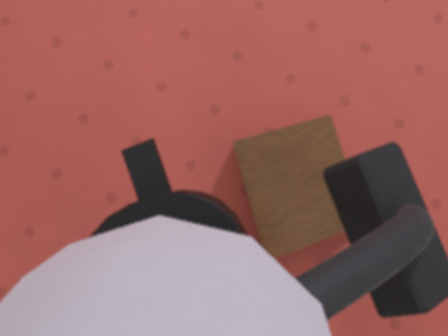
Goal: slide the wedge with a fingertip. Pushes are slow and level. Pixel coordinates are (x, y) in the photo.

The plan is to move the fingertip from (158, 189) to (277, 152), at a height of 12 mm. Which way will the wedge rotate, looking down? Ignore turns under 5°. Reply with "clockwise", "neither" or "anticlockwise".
clockwise
